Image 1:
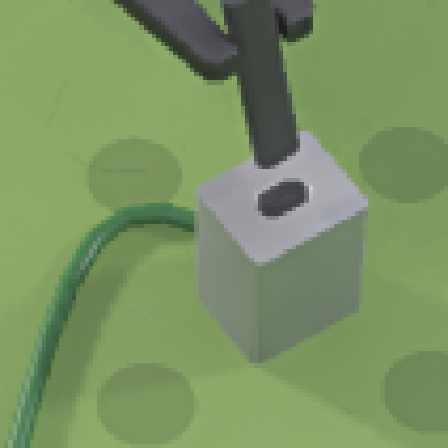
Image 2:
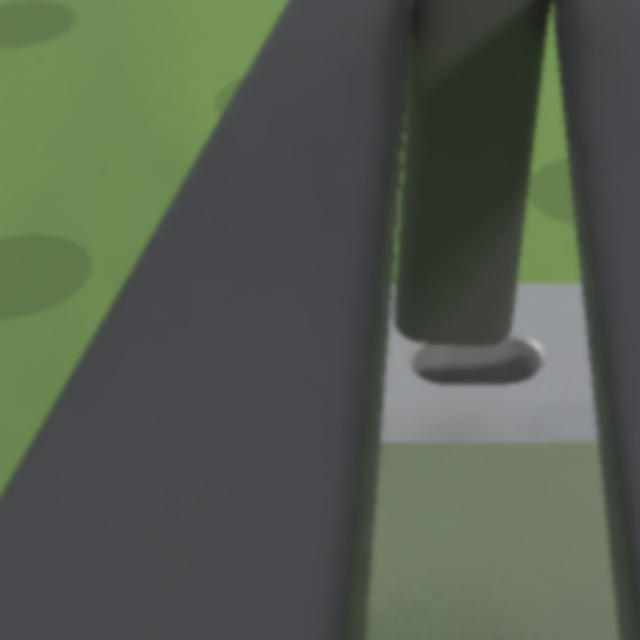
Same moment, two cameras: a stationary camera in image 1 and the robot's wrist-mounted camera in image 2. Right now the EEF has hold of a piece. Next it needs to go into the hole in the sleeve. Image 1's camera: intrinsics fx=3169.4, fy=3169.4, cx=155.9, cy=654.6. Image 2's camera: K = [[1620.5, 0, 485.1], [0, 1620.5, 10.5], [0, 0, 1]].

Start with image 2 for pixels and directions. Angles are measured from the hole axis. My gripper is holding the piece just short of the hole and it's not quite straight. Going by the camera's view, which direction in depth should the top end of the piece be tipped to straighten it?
Away from the camera

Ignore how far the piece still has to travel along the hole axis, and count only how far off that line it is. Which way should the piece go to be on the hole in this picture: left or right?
right

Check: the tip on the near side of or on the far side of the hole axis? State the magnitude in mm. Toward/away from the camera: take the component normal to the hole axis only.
Near side, 4.3 mm

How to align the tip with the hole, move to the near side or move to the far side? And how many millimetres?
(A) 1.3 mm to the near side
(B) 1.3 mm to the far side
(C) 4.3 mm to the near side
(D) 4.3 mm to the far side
D

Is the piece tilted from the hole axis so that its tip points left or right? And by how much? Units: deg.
Left, 5°

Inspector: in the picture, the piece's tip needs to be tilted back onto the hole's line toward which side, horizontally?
Right
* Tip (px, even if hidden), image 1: (277, 154)
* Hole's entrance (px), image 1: (282, 197)
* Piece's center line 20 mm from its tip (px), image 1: (261, 74)
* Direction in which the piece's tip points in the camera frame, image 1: [0.17, 0.54, 0.82]
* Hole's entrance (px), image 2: (477, 357)
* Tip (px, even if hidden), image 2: (452, 326)
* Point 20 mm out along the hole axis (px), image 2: (472, 135)
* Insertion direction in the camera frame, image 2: [0.01, 0.91, 0.42]
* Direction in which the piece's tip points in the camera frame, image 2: [-0.08, 0.83, 0.55]
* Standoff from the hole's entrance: 6.2 mm
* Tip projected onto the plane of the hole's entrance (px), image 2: (454, 392)
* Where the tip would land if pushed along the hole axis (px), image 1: (276, 176)

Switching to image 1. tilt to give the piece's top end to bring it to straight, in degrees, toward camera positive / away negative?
+4°

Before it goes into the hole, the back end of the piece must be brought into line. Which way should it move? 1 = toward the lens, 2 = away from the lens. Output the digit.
1

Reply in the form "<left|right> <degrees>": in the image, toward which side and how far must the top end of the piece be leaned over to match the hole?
right 9
